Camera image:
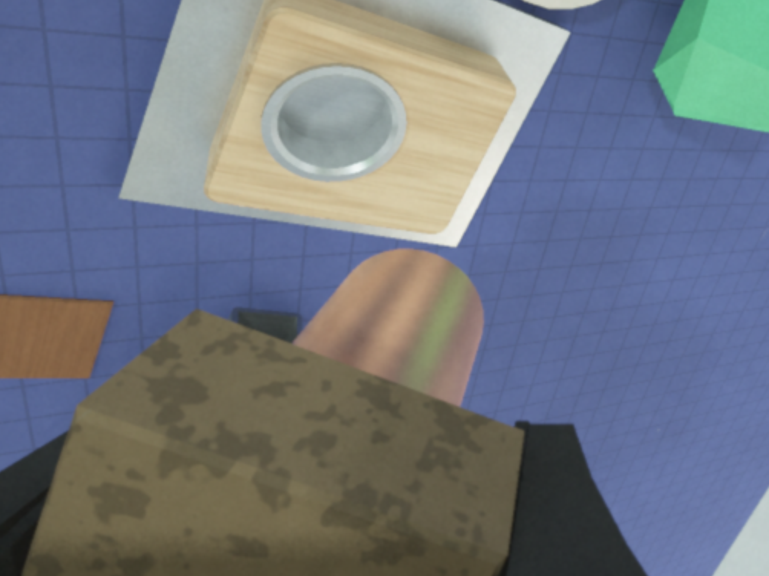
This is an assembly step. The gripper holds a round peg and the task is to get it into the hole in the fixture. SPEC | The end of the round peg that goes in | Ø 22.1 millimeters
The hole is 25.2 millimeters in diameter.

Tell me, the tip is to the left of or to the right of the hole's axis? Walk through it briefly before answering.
Tip at [410, 317], hole at [337, 127]
Gap along the axis ≈ 67.3 mm
Pushed straight in, it lands at [362, 103]
Its miss has a component of 28.8 px to the right
Scale that way ≈ 4.57 px/mm
Offset = 28.8 / 4.57 = 6.3 mm
So: Right

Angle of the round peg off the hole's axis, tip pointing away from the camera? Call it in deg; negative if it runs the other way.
22

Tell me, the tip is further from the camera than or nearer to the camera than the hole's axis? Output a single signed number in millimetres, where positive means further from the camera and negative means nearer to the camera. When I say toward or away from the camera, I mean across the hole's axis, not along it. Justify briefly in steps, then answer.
Tip at [410, 317], hole at [337, 127]
Gap along the axis ≈ 67.3 mm
Pushed straight in, it lands at [362, 103]
Its miss has a component of 19.4 px nearer to the camera
Scale that way ≈ 3.68 px/mm
Offset = 19.4 / 3.68 = 5.3 mm
So: -5.3

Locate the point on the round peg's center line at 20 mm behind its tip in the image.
[362, 405]

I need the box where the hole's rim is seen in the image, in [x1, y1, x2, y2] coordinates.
[277, 79, 393, 171]

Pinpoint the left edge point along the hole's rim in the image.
[278, 136]

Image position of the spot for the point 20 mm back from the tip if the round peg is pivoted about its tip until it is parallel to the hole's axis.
[436, 436]

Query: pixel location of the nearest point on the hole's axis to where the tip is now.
[370, 353]

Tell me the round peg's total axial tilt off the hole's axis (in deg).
31
